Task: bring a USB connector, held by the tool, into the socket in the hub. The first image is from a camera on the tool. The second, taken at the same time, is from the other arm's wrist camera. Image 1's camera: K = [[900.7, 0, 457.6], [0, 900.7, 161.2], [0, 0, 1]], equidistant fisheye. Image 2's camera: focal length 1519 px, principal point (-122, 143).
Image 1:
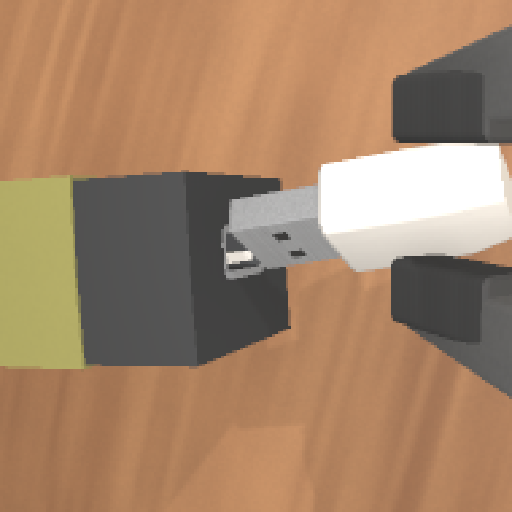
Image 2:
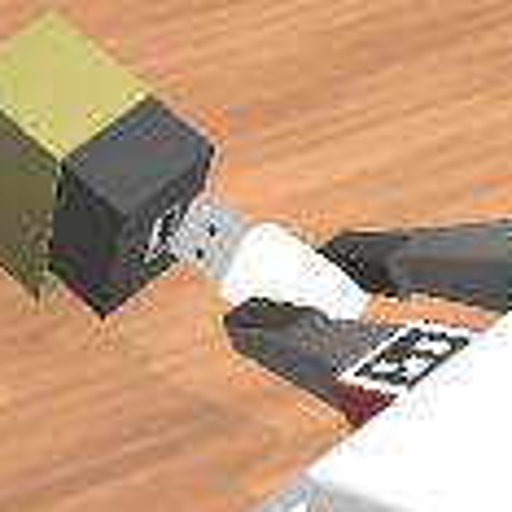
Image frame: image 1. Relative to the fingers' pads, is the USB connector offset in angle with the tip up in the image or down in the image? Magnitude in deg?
11° down
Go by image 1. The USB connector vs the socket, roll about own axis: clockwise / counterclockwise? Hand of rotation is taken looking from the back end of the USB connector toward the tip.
clockwise
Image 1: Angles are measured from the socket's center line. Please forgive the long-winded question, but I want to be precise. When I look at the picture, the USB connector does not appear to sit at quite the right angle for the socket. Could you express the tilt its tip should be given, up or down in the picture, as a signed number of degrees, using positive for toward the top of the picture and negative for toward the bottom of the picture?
+6°
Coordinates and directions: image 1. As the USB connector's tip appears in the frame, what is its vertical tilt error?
Tip tilted down
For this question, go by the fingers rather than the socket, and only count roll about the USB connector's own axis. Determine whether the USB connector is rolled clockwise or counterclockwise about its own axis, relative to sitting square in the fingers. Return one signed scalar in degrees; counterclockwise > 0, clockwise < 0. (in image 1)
-30
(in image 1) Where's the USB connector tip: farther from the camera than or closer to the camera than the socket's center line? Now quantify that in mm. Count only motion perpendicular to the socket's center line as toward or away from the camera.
5.3 mm closer
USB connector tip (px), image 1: (248, 236)
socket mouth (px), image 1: (244, 250)
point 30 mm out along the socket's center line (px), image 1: (466, 238)
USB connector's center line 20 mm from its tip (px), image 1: (398, 210)
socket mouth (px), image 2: (162, 232)
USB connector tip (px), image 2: (185, 220)
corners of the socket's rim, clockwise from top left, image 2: (157, 220), (176, 206), (167, 244), (148, 258)
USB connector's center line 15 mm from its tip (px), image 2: (255, 267)
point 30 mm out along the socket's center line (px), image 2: (289, 341)
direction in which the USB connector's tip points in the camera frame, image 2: [-0.72, -0.53, 0.44]
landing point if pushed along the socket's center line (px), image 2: (174, 210)
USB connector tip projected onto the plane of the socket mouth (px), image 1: (228, 237)
